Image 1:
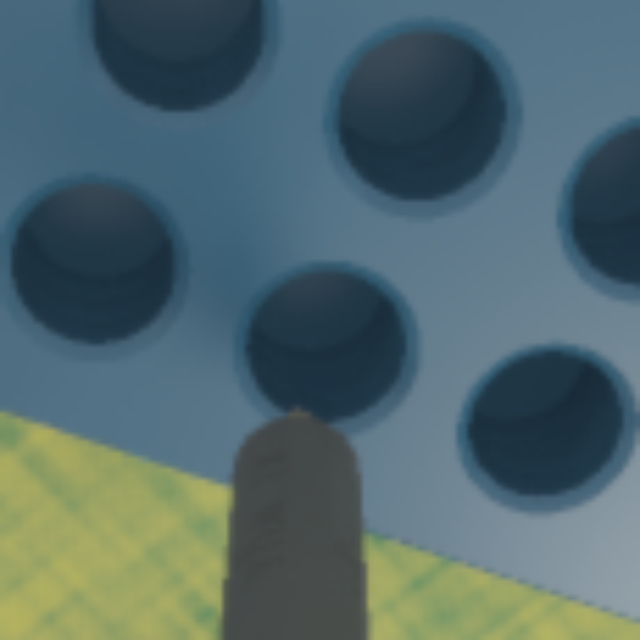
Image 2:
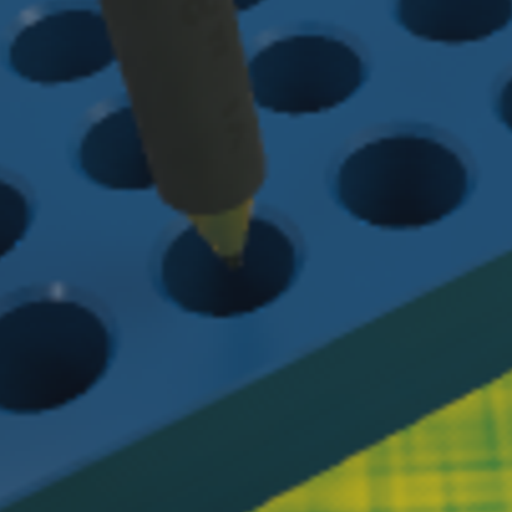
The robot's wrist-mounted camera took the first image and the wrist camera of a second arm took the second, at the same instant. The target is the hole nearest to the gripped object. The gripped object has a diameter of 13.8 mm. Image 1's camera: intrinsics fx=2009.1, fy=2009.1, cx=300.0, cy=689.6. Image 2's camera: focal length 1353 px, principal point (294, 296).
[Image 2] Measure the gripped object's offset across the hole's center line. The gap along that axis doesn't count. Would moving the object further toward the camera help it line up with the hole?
No
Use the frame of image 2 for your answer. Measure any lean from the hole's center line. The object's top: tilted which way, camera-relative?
Toward the camera.
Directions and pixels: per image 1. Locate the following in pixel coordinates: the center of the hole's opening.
(327, 352)
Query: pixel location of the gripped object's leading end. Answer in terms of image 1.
(296, 414)
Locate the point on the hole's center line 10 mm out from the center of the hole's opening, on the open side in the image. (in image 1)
(333, 384)
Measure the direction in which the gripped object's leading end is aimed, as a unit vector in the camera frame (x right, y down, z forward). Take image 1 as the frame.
[0.00, -0.49, 0.87]
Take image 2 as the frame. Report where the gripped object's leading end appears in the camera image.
(234, 264)
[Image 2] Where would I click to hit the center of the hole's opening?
(226, 256)
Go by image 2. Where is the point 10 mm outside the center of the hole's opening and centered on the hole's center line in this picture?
(217, 204)
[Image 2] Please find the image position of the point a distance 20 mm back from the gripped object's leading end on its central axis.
(207, 158)
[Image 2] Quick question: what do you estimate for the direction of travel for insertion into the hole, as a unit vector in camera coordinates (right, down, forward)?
[0.08, 0.65, 0.76]
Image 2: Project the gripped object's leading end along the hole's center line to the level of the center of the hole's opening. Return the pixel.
(238, 291)
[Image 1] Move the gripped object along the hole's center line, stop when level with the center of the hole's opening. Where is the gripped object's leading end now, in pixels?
(294, 397)
